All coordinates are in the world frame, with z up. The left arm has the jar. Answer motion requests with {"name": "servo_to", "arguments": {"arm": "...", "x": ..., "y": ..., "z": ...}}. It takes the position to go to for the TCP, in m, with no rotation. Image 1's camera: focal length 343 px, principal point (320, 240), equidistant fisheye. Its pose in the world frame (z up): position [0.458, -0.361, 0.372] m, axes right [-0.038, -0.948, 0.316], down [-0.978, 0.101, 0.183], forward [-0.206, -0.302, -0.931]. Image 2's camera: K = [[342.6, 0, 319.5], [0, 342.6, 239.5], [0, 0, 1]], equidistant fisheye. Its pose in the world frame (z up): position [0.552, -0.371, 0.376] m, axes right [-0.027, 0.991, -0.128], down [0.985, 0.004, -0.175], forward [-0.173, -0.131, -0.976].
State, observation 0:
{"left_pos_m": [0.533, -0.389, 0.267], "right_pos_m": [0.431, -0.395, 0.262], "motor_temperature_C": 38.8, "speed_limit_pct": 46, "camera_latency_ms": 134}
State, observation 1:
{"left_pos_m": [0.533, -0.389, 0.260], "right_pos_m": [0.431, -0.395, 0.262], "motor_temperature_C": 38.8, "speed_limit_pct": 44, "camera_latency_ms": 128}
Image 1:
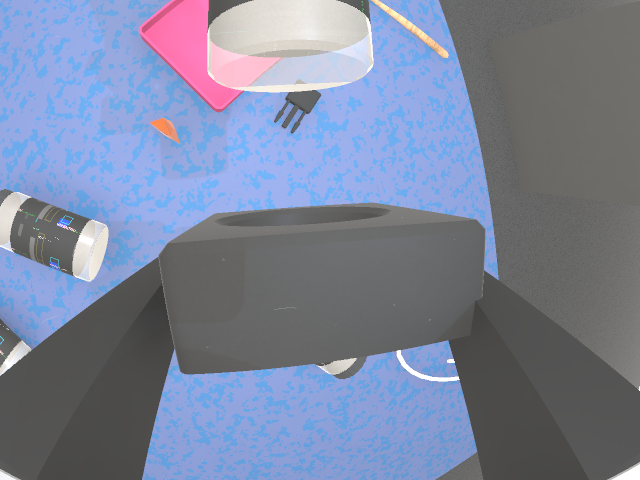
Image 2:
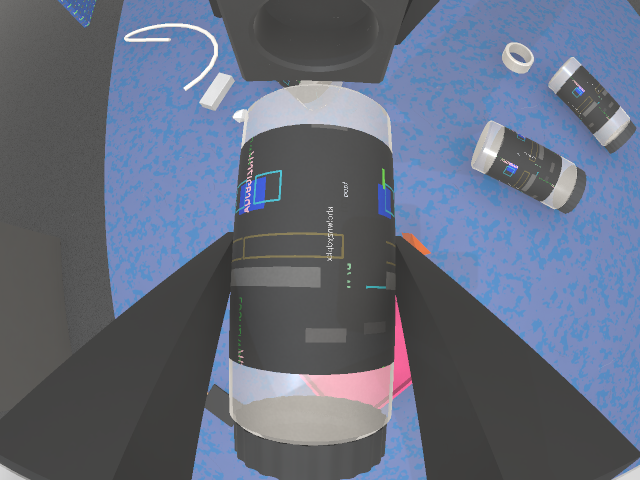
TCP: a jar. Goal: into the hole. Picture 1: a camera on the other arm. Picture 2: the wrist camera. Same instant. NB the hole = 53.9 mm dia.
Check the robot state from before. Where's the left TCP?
[0.533, -0.389, 0.260]
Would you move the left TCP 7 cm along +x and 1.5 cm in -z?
{"name": "servo_to", "arguments": {"arm": "left", "x": 0.603, "y": -0.389, "z": 0.245}}
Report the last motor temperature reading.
38.8 C
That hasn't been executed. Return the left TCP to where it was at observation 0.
{"name": "servo_to", "arguments": {"arm": "left", "x": 0.533, "y": -0.389, "z": 0.267}}
